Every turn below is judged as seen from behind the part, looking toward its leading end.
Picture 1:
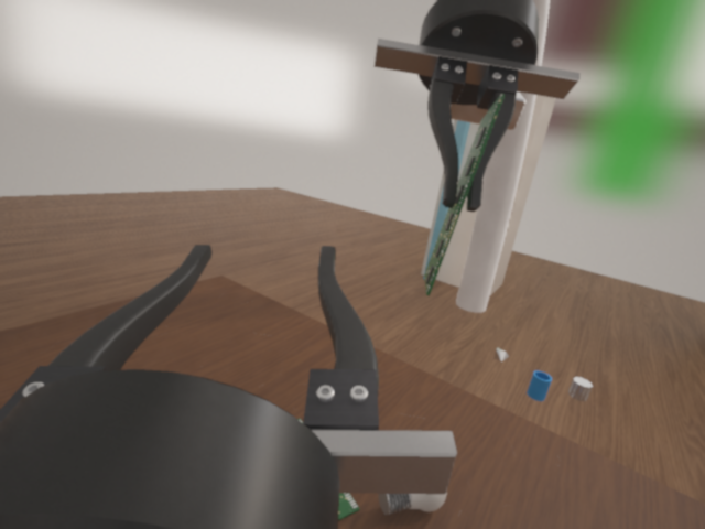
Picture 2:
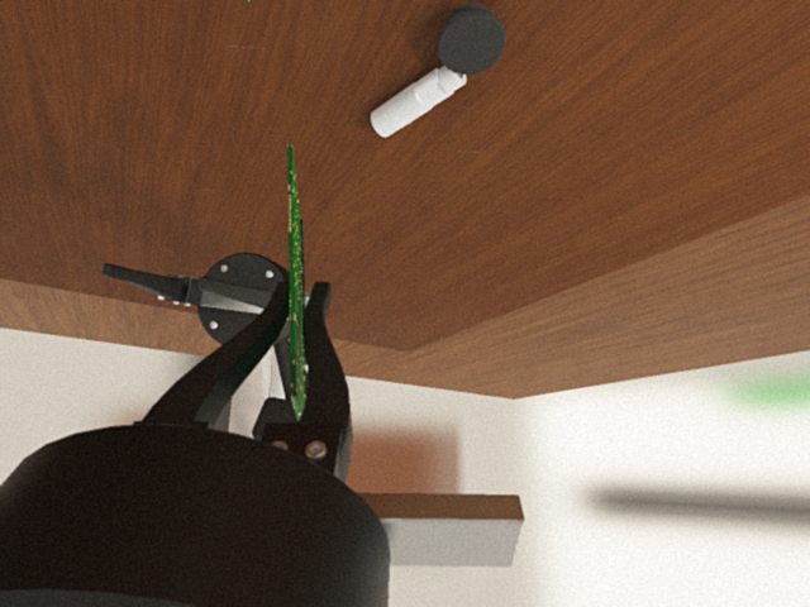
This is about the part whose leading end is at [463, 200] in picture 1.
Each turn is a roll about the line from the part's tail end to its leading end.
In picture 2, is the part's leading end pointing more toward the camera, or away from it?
away
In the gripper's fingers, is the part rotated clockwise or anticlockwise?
anticlockwise
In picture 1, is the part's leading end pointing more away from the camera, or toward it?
toward
